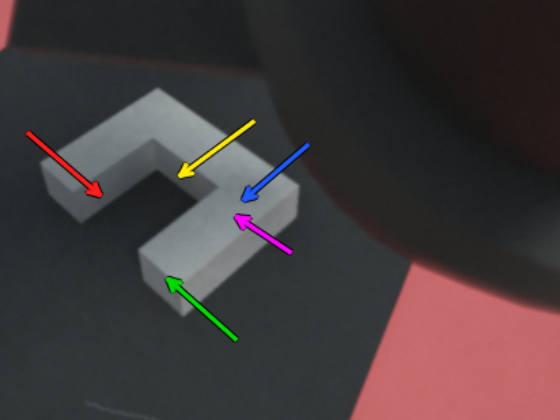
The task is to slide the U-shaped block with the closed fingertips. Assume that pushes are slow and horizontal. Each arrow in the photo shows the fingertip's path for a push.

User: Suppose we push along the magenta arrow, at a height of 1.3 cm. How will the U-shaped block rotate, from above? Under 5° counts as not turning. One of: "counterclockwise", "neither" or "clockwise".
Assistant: neither
